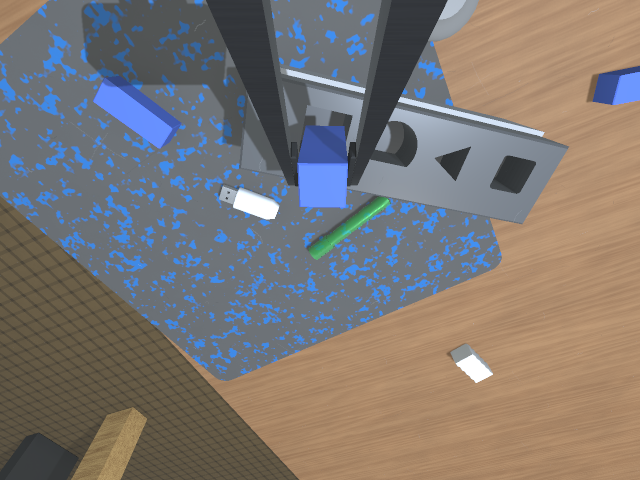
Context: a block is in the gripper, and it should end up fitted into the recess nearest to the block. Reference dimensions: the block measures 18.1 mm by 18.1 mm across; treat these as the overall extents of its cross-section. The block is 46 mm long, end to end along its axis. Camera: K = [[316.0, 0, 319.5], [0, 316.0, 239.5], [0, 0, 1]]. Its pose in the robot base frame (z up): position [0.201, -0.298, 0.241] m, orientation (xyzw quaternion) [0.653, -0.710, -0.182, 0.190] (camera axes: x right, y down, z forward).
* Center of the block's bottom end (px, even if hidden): [324, 144]
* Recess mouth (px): [325, 134]
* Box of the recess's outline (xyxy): [298, 105, 352, 160]
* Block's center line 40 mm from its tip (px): [322, 179]
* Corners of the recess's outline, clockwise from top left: [307, 105], [352, 115], [341, 160], [298, 151]
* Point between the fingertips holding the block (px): [322, 179]
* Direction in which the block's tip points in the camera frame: [0.03, -0.59, 0.81]
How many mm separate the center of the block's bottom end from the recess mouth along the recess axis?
Can't tell exactly when looking along the axis: probably 0 to 14 mm. A look from the side would settle it.
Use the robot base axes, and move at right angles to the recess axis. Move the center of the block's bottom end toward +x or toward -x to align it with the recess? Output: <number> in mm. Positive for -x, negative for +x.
-2.9
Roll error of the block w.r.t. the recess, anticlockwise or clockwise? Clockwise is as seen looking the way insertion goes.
Anticlockwise
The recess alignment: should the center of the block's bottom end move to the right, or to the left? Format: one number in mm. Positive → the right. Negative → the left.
0.5
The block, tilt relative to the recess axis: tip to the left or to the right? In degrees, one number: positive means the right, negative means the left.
4
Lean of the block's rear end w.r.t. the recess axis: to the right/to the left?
Left
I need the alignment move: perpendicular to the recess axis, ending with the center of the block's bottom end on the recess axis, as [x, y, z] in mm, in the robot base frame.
[2.9, -0.7, 0.0]
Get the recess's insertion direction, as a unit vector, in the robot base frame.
[0.00, 0.00, -1.00]
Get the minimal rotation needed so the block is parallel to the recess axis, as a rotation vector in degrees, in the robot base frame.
[4, 5, 0]
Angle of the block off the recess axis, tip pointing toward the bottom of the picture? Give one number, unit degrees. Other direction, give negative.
-6
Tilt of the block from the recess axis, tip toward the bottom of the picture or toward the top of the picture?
Up
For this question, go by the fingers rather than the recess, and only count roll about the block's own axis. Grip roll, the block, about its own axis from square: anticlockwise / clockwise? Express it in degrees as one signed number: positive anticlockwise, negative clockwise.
0
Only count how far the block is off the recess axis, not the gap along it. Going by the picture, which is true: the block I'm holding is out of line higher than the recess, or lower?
lower
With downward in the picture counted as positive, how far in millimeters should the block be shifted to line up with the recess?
-2.9 mm
